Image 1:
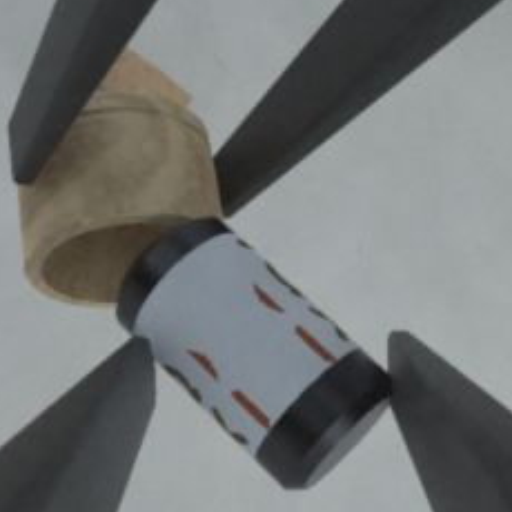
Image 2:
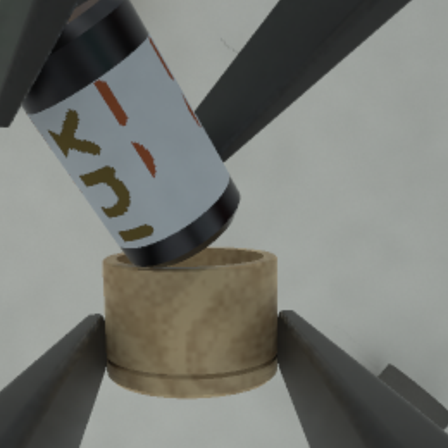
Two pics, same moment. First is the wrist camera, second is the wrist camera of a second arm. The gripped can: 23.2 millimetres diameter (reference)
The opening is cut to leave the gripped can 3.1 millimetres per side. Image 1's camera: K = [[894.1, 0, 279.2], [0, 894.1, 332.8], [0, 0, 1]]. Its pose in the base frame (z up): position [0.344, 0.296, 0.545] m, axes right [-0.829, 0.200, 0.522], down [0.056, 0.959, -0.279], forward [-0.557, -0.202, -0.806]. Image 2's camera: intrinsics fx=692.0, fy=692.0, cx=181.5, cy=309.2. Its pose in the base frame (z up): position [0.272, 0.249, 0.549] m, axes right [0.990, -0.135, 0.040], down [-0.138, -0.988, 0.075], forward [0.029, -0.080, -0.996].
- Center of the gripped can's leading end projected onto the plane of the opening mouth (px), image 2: [189, 264]
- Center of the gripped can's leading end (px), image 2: [188, 233]
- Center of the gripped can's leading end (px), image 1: [163, 265]
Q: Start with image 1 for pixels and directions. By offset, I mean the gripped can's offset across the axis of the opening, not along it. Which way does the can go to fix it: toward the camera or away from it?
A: Away from the camera, 9.8 mm.
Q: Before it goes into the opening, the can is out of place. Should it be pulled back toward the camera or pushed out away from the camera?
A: Pushed out
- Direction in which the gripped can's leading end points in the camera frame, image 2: [0.50, 0.73, 0.46]
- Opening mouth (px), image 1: [128, 266]
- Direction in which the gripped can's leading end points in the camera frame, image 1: [-0.70, -0.66, 0.25]
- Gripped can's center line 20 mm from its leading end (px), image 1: [250, 349]
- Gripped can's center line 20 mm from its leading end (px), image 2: [129, 140]
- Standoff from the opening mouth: 5.6 mm
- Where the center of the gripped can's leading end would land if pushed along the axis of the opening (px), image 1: [159, 234]
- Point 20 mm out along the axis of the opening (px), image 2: [187, 153]
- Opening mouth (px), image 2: [189, 256]
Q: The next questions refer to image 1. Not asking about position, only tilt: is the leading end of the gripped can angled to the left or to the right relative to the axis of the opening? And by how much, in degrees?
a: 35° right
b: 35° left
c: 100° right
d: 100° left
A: b
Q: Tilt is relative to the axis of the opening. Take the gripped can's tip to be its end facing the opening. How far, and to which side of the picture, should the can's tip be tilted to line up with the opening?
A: 35° to the right
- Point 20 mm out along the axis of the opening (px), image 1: [142, 375]
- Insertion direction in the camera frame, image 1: [-0.17, -0.92, 0.36]
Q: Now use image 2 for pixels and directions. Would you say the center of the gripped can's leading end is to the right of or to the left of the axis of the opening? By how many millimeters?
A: 0.2 mm left
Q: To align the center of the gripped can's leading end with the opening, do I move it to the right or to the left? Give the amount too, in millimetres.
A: 0.2 mm right
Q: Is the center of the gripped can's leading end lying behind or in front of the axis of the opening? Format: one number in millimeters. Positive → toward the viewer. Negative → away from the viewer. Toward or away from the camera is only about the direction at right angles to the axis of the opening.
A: 11.4
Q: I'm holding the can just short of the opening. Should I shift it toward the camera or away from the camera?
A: I should shift it away from the camera.
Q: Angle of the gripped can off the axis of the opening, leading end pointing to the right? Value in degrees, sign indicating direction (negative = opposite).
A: 29
